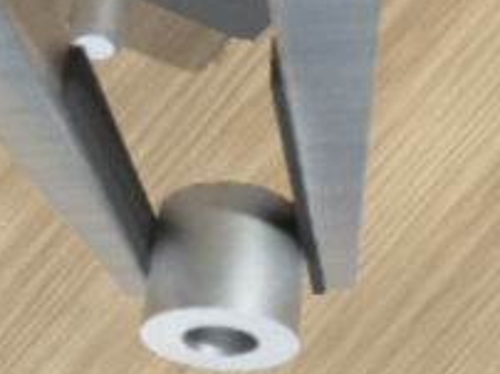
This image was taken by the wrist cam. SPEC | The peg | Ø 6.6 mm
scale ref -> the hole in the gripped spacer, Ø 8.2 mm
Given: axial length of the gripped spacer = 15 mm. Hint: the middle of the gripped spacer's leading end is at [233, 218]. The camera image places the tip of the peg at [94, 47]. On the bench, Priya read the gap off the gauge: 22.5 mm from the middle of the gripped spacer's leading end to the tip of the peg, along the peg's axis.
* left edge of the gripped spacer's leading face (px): [158, 208]
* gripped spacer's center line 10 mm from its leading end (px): [224, 299]
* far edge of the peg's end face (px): [94, 58]
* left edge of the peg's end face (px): [74, 45]
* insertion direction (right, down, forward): [-0.01, -0.88, 0.47]
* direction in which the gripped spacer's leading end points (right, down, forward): [0.04, -0.87, 0.49]
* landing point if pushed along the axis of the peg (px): [241, 55]
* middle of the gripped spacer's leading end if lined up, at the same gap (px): [73, 212]

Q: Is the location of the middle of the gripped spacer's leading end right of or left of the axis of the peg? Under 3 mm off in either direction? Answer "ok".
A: right

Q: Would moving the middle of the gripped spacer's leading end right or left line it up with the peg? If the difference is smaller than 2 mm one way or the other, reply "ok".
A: left

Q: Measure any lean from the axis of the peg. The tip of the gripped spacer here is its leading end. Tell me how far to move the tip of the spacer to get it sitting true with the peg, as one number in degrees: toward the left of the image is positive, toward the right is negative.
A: 3°

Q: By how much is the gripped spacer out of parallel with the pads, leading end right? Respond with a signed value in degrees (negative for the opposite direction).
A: 3
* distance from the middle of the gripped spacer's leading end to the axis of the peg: 17.6 mm
